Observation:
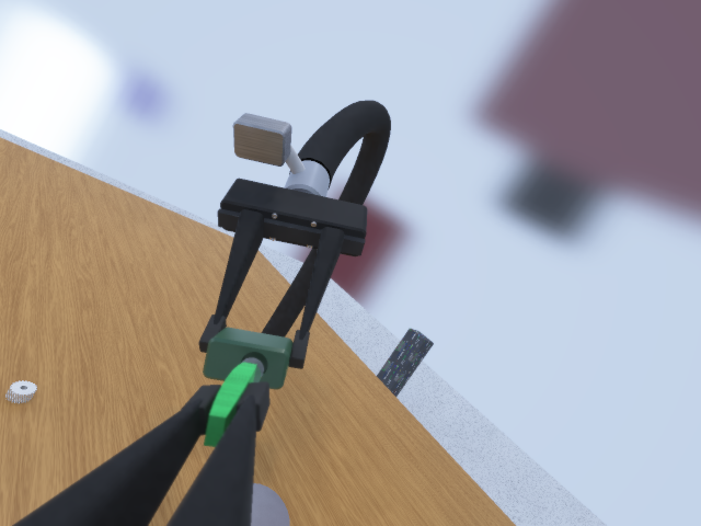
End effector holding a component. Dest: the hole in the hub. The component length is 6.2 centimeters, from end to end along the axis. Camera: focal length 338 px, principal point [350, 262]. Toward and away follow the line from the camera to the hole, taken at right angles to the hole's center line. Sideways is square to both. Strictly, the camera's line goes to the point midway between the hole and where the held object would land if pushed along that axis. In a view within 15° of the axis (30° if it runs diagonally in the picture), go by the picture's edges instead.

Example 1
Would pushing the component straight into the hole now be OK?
Yes. It's lined up and straight, so slide it straight in.
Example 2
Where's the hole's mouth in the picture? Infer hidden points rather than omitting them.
[254, 365]
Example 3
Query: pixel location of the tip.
[251, 369]
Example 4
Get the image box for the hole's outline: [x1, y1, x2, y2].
[240, 351, 267, 378]
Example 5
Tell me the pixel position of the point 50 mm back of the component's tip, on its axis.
[224, 414]
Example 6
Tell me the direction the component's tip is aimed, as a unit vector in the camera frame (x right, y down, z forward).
[-0.09, -0.03, 1.00]
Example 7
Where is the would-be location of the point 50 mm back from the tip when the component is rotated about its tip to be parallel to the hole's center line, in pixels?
[224, 414]
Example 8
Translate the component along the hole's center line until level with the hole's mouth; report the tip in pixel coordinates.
[254, 365]
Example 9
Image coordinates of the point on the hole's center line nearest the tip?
[251, 369]
